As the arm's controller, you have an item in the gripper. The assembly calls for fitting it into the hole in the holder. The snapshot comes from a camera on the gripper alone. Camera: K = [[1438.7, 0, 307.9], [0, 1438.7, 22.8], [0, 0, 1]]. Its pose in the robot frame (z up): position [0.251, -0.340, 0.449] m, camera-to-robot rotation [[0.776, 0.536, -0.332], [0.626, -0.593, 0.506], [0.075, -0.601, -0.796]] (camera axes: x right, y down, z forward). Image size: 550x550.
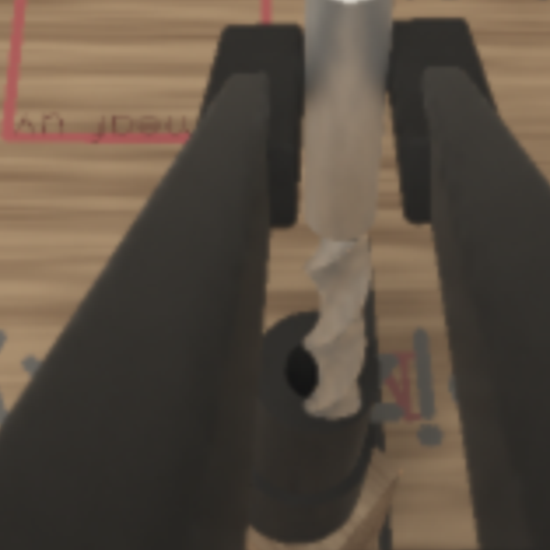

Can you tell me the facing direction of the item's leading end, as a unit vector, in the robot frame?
[0.06, 0.03, -1.00]

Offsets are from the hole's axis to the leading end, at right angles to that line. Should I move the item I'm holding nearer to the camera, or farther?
I should move it farther.

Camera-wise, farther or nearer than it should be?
Nearer

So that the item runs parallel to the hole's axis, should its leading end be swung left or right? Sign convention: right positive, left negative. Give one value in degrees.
-4.1

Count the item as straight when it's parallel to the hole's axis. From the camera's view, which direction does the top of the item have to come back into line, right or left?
Right

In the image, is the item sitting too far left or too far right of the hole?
Right

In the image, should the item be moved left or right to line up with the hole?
Left

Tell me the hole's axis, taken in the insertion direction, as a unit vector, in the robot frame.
[0.00, 0.00, -1.00]

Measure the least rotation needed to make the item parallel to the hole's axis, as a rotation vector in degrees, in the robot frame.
[-2, 4, 0]

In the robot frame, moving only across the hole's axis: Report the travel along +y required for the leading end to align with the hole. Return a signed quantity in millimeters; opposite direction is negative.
3.7

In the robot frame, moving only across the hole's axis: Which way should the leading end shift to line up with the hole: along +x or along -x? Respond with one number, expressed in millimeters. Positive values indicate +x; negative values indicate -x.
-5.7
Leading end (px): (331, 405)
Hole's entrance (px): (316, 370)
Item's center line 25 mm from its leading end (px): (334, 330)
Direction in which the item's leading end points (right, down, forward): [0.00, 0.61, 0.79]
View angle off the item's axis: 22.9°
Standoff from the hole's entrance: 2.3 mm
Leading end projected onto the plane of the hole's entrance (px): (330, 411)
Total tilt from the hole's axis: 4.1°
